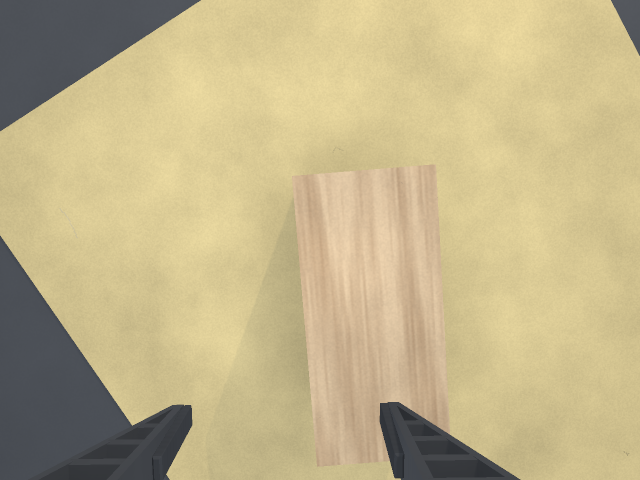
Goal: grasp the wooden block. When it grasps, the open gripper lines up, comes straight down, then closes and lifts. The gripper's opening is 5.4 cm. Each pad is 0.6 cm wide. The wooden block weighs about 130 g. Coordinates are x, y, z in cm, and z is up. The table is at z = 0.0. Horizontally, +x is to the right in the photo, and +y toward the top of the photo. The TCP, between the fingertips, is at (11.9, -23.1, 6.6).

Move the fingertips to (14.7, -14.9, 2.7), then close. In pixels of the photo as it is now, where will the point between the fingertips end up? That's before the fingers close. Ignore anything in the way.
(370, 139)

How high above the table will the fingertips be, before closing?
2.7 cm

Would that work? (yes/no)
no

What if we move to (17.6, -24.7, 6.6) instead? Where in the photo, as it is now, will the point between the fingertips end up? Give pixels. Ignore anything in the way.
(481, 466)

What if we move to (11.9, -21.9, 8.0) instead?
(281, 394)

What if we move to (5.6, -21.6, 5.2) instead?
(87, 345)

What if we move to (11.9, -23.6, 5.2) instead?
(290, 407)

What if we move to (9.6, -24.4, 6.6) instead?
(205, 456)

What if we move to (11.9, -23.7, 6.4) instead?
(286, 429)

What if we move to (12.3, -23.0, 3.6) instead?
(303, 367)
